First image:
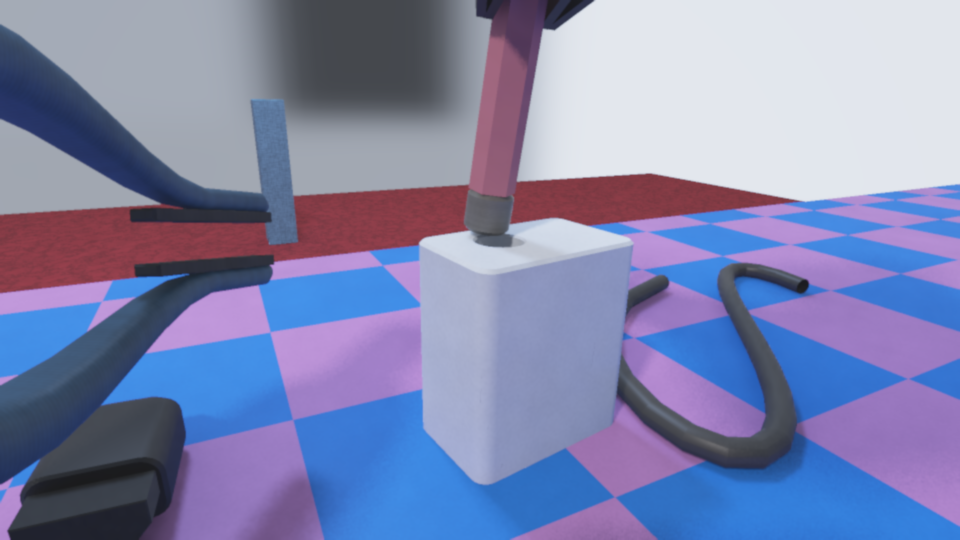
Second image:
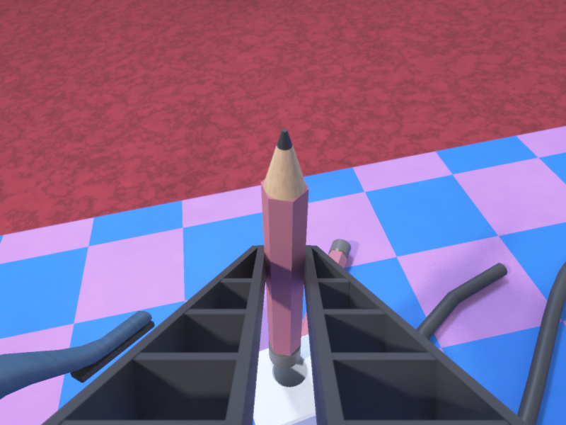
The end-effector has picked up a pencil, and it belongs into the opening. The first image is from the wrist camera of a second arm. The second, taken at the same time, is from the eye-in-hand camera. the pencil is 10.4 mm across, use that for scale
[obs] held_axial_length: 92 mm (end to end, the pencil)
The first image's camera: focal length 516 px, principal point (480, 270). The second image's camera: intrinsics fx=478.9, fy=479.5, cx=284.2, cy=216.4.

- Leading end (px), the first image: (485, 229)
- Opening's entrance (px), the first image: (499, 240)
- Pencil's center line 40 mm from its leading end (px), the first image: (515, 40)
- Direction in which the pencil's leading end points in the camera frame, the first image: [-0.14, 0.92, 0.37]
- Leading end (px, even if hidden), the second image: (284, 354)
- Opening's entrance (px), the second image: (290, 370)
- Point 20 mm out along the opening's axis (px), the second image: (283, 334)
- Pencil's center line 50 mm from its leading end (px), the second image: (284, 263)
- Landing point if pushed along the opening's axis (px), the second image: (285, 357)
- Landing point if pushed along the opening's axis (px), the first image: (485, 235)
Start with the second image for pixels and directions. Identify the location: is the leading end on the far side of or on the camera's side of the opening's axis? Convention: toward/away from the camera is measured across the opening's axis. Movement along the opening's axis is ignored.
Far side
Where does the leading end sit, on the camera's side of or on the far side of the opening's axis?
Far side
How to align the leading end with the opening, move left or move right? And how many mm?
Right, 1 mm
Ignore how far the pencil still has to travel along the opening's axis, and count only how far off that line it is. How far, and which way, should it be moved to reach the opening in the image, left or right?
1 mm right
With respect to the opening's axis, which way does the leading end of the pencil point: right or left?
Left
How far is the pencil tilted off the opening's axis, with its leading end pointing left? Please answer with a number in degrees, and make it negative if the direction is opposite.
+5
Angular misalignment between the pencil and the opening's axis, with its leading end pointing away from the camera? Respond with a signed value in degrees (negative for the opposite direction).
+6
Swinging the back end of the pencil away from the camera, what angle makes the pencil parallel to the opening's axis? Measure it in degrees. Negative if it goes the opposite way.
+6
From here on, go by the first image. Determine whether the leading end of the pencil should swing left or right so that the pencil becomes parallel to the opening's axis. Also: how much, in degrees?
Right, 7°
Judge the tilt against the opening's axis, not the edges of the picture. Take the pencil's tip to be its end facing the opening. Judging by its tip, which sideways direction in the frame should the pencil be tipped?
Right
